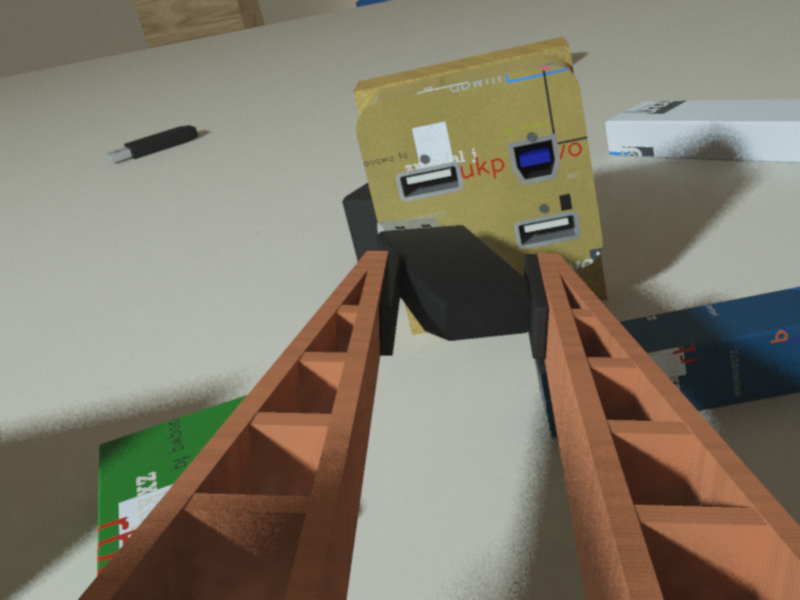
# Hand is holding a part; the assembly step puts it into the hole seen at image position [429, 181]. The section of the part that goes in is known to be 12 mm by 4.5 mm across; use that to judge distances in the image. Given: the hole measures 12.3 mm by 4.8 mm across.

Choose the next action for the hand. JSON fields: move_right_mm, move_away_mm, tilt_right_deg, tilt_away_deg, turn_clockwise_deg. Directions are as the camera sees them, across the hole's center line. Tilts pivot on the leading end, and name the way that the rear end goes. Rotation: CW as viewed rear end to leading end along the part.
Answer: {"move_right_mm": 4.0, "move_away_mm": -5.8, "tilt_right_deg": -16, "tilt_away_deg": 5, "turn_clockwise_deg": -12}
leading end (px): (406, 230)
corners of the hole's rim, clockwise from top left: (399, 176), (455, 165), (459, 186), (404, 197)
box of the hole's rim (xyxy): [399, 165, 459, 197]
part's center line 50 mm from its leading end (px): (484, 314)
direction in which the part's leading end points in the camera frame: [-0.24, -0.33, 0.91]
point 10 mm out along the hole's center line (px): (428, 195)
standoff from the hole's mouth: 16.2 mm
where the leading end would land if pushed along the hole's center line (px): (409, 205)
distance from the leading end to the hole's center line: 7.0 mm
